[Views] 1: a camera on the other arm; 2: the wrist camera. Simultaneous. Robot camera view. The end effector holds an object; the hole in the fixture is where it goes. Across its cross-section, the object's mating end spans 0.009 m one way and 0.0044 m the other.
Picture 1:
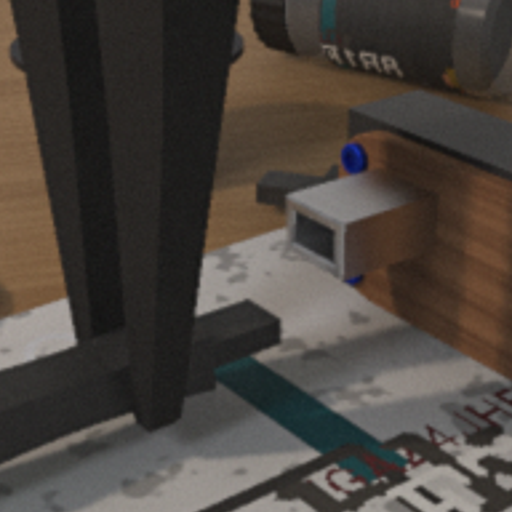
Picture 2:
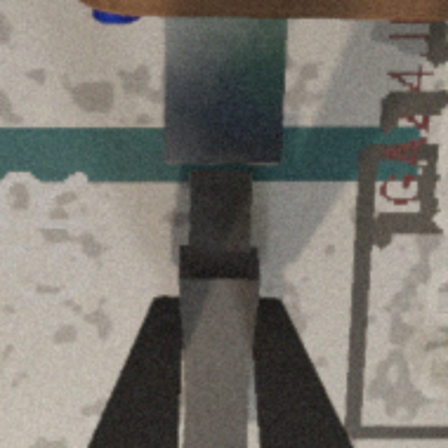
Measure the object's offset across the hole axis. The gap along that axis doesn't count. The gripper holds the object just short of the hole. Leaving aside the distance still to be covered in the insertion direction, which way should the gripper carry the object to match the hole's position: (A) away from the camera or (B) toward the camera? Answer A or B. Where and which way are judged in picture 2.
B
